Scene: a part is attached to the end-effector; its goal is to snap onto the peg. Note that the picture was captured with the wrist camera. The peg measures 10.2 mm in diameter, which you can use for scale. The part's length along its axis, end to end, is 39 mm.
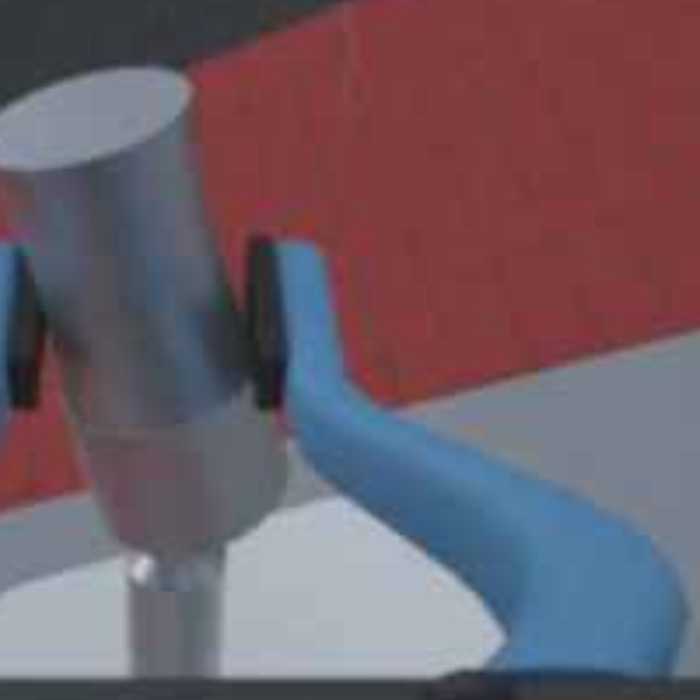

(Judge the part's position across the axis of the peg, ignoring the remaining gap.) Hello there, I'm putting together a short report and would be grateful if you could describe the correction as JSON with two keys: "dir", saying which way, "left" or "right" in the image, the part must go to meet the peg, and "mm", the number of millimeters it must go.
{"dir": "left", "mm": 2}
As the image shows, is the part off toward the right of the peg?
Yes
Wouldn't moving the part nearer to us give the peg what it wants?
No
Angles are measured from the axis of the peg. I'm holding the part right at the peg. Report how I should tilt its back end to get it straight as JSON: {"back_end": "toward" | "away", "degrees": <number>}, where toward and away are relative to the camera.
{"back_end": "toward", "degrees": 7.2}
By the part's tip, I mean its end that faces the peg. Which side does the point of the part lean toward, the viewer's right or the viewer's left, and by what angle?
The viewer's right, 14.5°
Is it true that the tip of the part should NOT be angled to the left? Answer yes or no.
no
